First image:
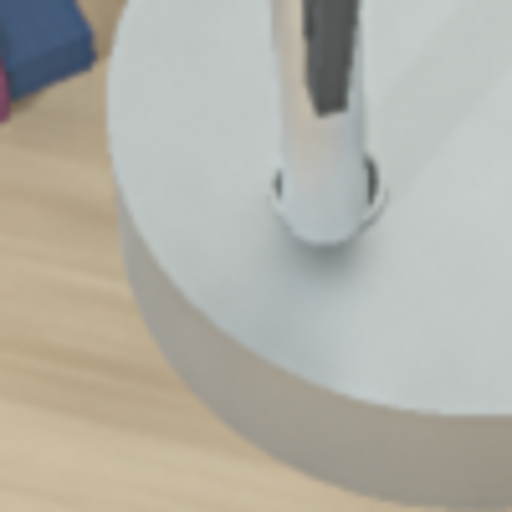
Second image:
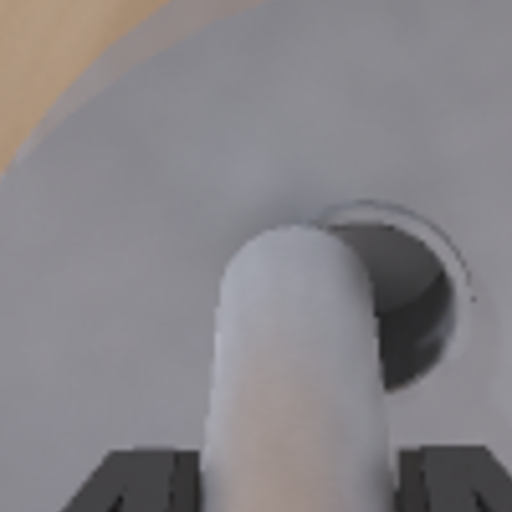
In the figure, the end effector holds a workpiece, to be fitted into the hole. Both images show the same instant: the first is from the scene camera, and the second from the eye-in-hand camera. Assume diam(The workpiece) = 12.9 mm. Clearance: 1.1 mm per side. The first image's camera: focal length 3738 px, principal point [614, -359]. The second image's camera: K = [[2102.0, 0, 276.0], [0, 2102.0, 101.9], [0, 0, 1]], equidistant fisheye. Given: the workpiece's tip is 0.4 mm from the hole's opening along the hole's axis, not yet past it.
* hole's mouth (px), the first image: [327, 181]
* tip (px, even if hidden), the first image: [326, 215]
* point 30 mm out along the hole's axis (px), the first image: [324, 69]
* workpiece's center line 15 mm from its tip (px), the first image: [323, 156]
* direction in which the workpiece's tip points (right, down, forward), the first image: [-0.03, 0.69, 0.73]
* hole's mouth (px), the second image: [365, 310]
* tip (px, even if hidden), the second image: [296, 291]
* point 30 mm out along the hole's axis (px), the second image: [359, 449]
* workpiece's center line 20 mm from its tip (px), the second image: [297, 376]
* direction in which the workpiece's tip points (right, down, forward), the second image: [0.00, -0.24, 0.97]
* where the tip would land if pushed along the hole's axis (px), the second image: [296, 290]
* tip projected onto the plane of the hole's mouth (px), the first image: [326, 216]

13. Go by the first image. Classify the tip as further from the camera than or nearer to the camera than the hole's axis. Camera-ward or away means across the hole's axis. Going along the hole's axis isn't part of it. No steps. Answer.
nearer

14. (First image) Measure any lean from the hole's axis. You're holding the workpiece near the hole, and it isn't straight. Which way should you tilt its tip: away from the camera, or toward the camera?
away

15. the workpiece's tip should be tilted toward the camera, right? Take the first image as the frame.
no
